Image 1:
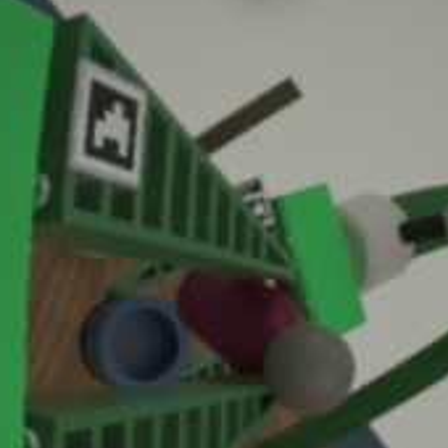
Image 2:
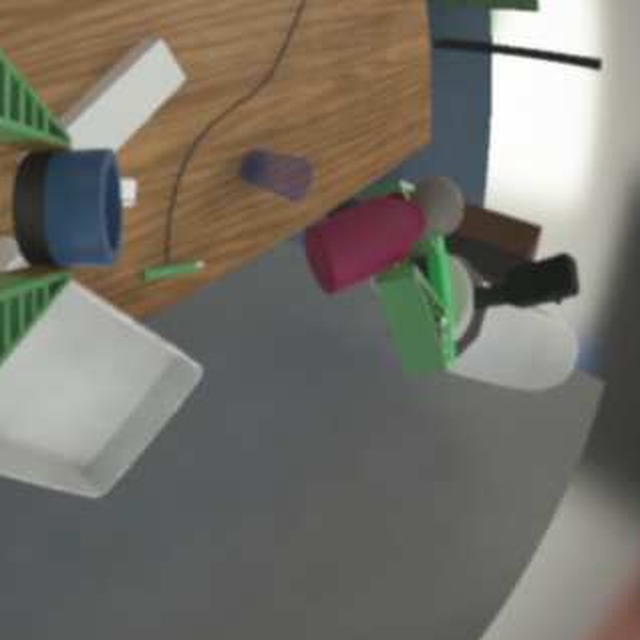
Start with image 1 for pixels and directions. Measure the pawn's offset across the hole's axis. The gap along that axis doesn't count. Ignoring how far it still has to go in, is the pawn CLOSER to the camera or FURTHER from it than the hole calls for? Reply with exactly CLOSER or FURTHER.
CLOSER
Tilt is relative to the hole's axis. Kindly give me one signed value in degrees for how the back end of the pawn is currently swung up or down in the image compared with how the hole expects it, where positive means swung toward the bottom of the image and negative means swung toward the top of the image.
+20°
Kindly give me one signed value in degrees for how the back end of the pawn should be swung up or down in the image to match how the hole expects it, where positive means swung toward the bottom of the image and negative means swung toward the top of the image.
-20°
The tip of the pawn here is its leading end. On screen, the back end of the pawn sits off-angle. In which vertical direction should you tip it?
Up
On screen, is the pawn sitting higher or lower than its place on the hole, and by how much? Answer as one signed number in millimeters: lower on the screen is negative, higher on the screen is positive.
+18 mm
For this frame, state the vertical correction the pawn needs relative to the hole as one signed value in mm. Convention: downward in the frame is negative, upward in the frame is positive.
-18 mm
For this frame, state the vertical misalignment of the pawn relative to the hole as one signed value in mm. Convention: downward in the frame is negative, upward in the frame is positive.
+18 mm
